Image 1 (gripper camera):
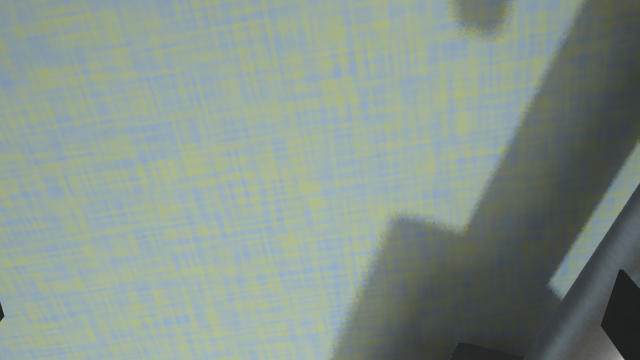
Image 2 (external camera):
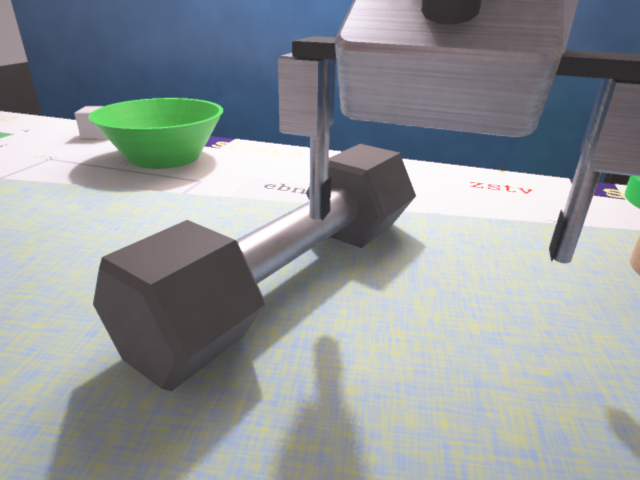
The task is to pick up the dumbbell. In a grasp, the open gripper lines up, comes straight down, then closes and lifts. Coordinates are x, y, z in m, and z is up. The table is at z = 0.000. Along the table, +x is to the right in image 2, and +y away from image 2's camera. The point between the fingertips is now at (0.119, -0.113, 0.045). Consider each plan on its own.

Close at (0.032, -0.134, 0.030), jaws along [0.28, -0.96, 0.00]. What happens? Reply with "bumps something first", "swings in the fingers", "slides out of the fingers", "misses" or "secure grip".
slides out of the fingers

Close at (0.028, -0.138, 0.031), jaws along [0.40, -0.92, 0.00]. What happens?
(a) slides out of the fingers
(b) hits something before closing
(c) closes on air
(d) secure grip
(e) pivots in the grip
a

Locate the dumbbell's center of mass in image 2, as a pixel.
(289, 236)

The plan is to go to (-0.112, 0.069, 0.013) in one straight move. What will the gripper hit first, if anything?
The dumbbell
